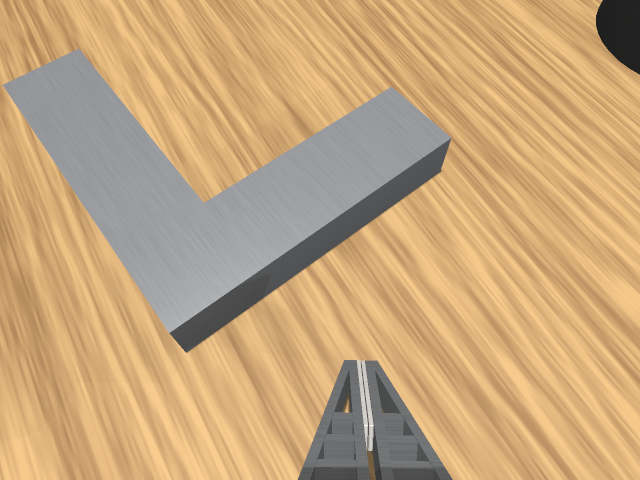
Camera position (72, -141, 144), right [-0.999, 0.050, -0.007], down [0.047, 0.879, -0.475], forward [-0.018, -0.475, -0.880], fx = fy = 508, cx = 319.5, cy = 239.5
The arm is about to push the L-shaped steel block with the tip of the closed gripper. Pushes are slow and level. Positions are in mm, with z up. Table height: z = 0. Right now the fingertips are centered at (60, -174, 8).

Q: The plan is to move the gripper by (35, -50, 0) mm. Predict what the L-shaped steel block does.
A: It slides along with almost no turn.

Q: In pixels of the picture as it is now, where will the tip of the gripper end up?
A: (236, 217)

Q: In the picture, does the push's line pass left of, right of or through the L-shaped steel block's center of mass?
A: Through it

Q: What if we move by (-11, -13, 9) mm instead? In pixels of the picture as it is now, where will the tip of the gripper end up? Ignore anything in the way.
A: (401, 309)

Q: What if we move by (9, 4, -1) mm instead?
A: (329, 388)

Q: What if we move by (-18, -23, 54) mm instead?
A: (459, 181)
